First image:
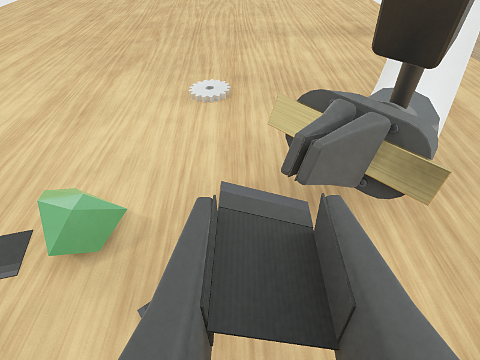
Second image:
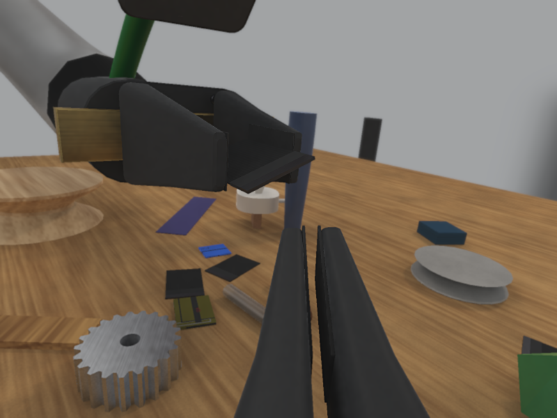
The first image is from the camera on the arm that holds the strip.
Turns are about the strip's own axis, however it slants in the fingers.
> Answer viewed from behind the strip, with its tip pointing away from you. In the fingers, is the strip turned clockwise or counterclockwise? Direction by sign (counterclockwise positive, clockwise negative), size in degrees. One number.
-19
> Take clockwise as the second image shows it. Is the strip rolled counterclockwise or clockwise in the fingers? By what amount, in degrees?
counterclockwise, 19 degrees
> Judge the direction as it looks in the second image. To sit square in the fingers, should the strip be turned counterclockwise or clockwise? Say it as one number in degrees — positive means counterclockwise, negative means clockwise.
-19
